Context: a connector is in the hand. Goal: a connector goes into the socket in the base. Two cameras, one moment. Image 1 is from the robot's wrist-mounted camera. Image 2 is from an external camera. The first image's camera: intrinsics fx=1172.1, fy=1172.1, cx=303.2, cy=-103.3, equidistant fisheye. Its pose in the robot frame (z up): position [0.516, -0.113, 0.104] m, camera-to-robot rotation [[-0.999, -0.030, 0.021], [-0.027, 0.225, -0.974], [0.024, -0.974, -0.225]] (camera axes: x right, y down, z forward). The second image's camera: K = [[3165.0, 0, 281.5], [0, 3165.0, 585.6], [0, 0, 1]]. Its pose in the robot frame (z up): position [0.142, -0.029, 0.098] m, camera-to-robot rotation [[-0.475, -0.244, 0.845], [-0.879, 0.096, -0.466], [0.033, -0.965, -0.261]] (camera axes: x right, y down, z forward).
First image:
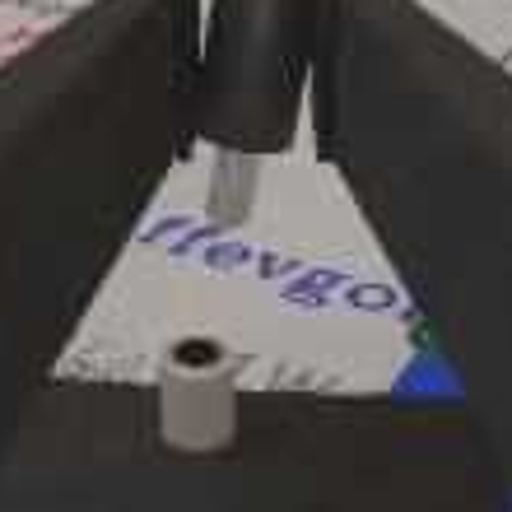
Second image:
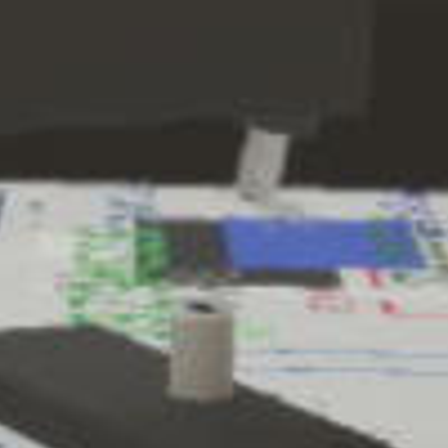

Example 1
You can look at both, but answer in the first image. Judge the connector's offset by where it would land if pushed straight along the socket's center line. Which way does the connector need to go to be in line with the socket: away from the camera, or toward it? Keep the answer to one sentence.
It needs to go toward the camera.
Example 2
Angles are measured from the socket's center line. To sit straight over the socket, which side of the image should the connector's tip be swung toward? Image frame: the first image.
Right
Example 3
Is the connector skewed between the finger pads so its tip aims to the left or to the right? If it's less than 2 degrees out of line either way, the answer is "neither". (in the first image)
Left
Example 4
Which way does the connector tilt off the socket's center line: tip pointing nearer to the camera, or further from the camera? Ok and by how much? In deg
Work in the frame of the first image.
7 degrees nearer
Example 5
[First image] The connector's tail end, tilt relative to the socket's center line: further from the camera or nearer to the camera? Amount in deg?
7 degrees further
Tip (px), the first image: (227, 222)
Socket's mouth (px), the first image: (196, 353)
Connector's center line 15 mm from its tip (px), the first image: (247, 103)
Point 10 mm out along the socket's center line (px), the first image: (195, 284)
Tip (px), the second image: (253, 201)
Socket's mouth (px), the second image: (203, 309)
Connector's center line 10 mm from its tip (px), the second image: (269, 131)
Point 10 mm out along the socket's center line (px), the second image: (205, 238)
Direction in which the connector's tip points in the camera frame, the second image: [-0.22, 0.92, 0.31]
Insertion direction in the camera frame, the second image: [-0.03, 0.96, 0.26]
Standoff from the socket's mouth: 15 mm
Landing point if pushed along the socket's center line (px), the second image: (249, 310)
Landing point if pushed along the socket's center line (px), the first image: (227, 329)
